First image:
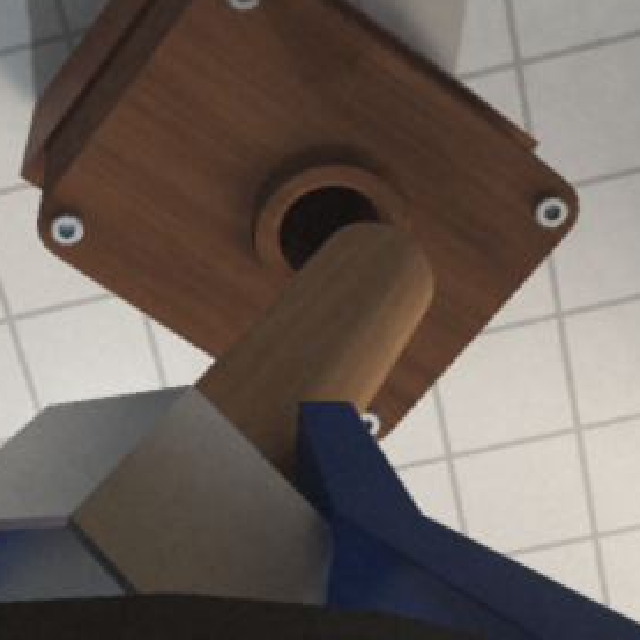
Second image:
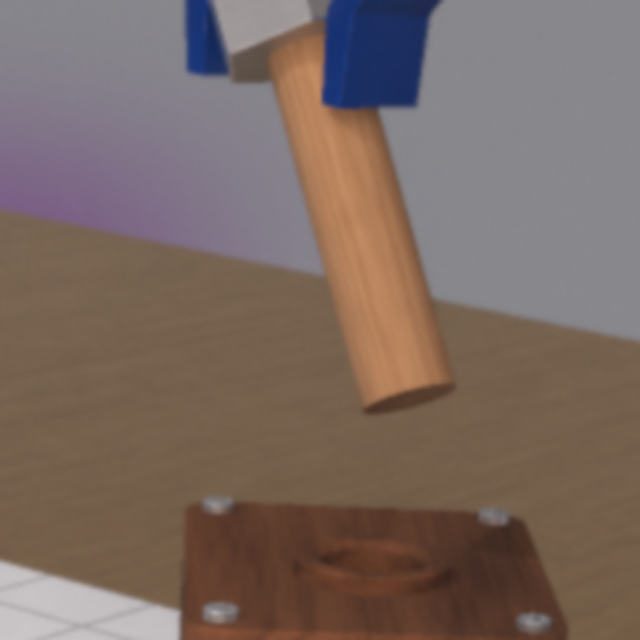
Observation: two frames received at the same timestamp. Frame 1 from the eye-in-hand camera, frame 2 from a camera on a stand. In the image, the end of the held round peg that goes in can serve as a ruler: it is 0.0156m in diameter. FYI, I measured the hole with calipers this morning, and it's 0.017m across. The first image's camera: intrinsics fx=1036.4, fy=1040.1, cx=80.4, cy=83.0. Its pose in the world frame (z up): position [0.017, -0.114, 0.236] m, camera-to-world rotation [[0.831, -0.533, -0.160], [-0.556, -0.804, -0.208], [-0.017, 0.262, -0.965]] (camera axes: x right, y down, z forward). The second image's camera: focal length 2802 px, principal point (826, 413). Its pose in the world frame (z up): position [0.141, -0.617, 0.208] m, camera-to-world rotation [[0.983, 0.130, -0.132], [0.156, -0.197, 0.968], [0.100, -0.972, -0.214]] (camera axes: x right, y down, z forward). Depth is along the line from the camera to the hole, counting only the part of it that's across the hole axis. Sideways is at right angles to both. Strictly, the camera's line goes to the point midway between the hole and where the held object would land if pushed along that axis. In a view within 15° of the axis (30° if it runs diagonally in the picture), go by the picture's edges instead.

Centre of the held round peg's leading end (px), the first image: (375, 276)
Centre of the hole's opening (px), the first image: (332, 237)
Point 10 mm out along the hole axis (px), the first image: (346, 264)
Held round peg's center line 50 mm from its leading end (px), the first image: (225, 471)
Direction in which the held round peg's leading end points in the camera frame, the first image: [0.52, -0.23, 0.82]
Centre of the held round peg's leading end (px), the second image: (410, 399)
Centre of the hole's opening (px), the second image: (373, 555)
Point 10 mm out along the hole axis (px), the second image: (377, 496)
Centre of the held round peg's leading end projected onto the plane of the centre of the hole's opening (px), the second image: (399, 551)
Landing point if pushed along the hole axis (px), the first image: (333, 205)
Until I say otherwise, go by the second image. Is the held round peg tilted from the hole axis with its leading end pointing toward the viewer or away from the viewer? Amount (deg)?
Toward, 24.4 deg
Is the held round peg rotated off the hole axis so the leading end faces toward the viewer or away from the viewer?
Toward
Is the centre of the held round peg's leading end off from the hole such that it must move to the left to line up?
Yes
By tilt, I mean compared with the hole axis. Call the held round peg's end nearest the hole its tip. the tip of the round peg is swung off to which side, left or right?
right
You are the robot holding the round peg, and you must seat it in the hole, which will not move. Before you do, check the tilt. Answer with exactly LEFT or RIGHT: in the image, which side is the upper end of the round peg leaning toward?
LEFT
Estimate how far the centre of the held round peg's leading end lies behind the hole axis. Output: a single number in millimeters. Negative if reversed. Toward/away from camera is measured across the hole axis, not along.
4
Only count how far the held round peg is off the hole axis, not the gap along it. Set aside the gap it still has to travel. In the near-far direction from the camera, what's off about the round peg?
It's too far from the camera.
